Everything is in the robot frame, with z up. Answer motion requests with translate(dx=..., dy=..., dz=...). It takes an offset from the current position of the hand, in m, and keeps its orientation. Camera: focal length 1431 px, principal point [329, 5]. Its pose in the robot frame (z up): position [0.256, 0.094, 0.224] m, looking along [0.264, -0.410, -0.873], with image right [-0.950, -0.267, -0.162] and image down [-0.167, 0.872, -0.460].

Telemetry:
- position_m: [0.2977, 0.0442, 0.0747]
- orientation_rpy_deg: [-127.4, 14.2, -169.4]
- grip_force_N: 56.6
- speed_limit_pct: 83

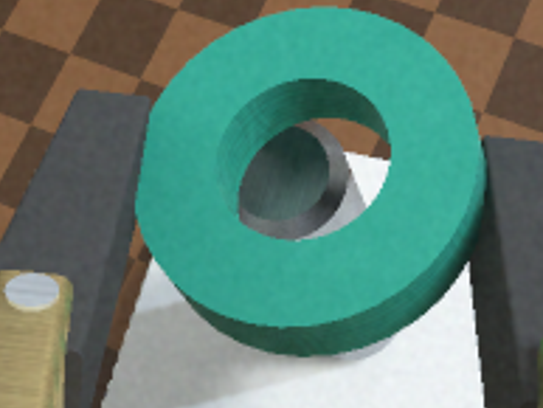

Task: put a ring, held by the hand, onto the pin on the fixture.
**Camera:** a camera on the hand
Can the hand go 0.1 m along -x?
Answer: translate(dx=-0.1000, dy=0.0000, dz=0.0000)
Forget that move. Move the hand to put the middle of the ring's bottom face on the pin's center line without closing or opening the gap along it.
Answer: translate(dx=0.0079, dy=-0.0043, dz=0.0000)
